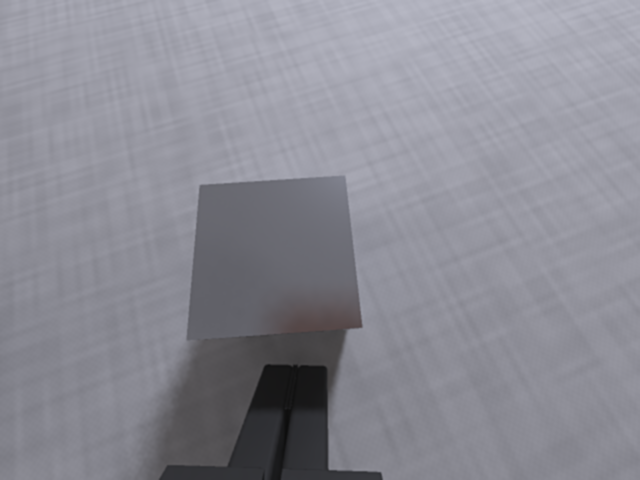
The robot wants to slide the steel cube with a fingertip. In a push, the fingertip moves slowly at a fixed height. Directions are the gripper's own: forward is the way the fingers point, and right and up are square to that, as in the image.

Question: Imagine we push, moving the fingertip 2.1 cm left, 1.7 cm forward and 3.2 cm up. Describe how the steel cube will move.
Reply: It slides, and turns clockwise by about 20° (seen from above).
